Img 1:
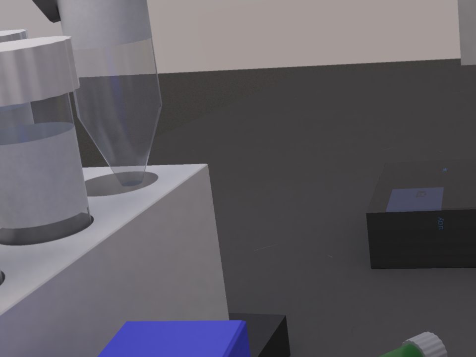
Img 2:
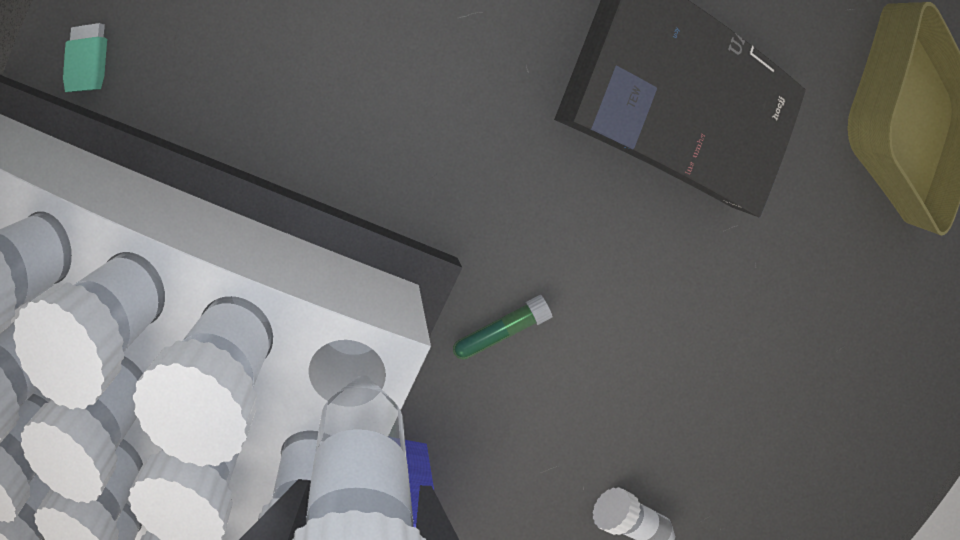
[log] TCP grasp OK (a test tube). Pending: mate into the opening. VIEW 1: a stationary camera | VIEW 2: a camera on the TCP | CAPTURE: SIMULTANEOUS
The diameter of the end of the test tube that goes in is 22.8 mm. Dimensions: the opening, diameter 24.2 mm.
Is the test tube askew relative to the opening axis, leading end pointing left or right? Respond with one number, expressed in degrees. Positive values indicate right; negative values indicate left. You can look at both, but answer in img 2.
0
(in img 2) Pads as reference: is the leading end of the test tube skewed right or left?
Left
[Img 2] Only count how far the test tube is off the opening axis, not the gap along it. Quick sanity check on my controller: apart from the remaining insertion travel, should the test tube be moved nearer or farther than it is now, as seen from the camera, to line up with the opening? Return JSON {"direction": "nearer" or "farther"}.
{"direction": "nearer"}
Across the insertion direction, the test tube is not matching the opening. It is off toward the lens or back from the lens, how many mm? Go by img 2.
Back from the lens, 2.4 mm.
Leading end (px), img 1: [131, 183]
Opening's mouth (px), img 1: [115, 183]
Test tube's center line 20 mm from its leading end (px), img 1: [120, 112]
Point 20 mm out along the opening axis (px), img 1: [103, 113]
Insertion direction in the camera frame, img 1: [0.12, 0.96, 0.26]
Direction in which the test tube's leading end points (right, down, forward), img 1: [0.12, 0.96, 0.26]
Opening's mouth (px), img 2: [347, 374]
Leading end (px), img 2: [363, 383]
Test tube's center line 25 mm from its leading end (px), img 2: [361, 432]
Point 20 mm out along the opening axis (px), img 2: [343, 412]
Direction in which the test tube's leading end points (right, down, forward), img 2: [-0.19, -0.33, 0.92]
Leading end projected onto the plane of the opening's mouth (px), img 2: [363, 382]
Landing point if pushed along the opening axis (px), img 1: [132, 183]
